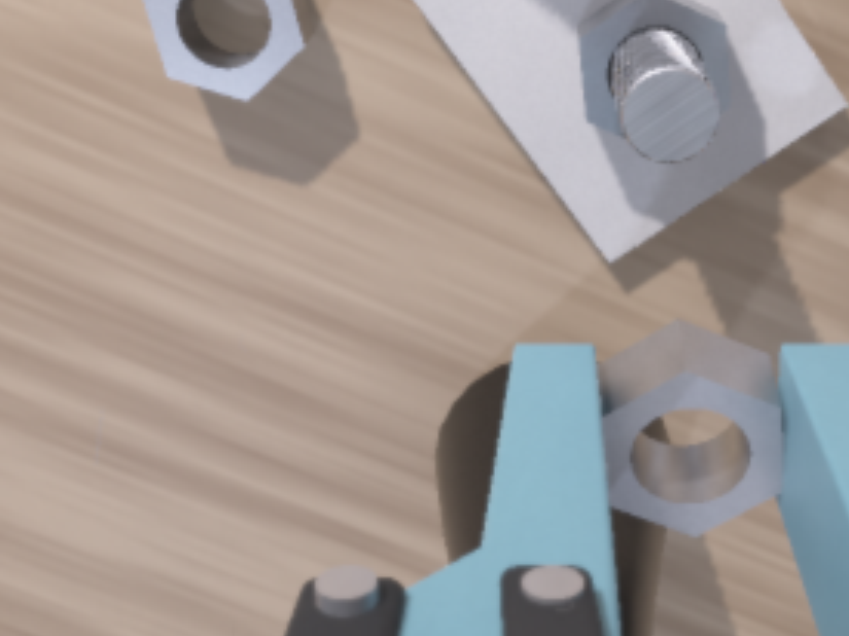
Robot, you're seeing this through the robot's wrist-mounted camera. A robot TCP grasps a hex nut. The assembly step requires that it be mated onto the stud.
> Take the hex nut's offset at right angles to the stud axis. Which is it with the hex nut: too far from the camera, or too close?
Too far from the camera, 27.5 mm.
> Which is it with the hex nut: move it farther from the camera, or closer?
Move it closer to the camera, 27.5 mm.
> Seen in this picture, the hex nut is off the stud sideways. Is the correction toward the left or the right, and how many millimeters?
Toward the right, 7.0 mm
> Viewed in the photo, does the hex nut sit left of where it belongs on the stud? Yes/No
Yes
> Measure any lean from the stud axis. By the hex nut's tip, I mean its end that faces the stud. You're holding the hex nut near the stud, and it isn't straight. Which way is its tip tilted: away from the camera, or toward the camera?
toward
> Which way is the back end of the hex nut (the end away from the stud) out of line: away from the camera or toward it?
Away from the camera
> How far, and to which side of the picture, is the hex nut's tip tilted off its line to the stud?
4° to the right
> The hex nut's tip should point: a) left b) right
a
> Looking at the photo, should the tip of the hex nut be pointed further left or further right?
It should be pointed further left.
